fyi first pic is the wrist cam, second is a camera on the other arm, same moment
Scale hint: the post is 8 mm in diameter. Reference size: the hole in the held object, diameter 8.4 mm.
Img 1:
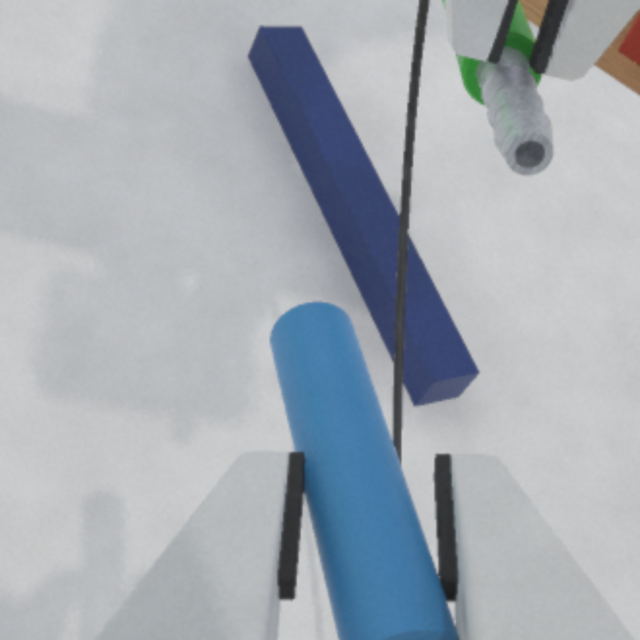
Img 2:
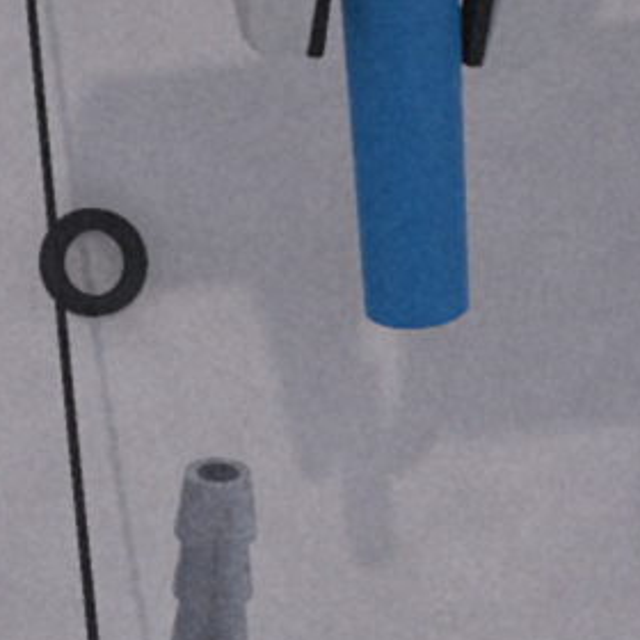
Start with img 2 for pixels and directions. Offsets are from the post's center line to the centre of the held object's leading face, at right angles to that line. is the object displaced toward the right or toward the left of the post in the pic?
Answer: toward the right

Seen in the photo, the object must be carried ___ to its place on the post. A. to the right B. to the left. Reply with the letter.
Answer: B

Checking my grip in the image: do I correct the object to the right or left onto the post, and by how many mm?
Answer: Left, 19 mm

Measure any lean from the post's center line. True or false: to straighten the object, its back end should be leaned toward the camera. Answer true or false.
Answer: false

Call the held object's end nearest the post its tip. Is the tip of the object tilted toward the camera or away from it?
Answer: away

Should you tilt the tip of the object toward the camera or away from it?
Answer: toward

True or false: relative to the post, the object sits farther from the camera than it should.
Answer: True

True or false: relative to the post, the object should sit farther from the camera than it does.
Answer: False

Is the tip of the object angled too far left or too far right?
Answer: Too far right

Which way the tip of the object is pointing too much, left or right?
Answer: It points too much to the right.

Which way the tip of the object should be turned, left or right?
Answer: It should be turned to the left.
